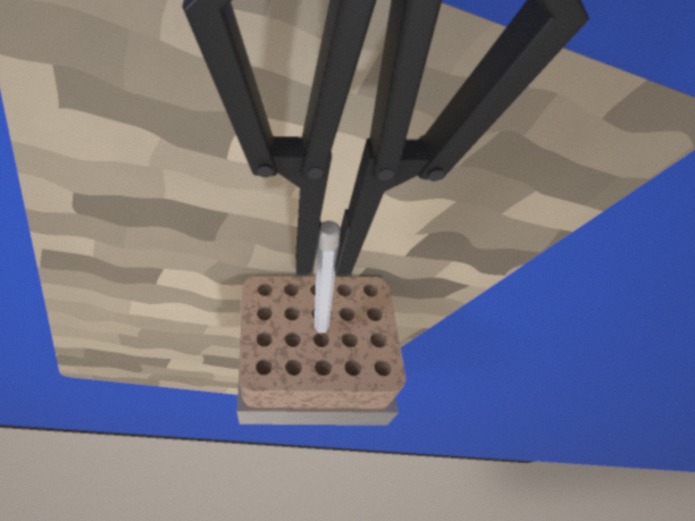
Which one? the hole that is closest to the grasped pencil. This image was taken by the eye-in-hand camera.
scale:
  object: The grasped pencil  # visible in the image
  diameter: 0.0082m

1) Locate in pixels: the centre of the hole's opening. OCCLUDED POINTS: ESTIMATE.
(321, 339)
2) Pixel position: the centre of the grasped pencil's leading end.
(321, 334)
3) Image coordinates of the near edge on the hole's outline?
(319, 347)
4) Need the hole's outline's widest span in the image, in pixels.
17
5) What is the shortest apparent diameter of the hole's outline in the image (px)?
15
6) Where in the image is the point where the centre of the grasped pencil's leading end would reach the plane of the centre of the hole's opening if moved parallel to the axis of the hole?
(320, 338)
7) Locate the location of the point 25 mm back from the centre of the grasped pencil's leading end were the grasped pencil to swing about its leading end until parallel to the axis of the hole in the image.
(325, 315)
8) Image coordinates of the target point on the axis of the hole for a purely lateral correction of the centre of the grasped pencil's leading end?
(322, 335)
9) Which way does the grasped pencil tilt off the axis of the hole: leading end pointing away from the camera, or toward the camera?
Away
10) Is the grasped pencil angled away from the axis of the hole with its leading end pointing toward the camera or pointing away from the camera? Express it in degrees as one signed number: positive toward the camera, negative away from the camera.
-4.3
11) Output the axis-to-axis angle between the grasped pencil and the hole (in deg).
5.3
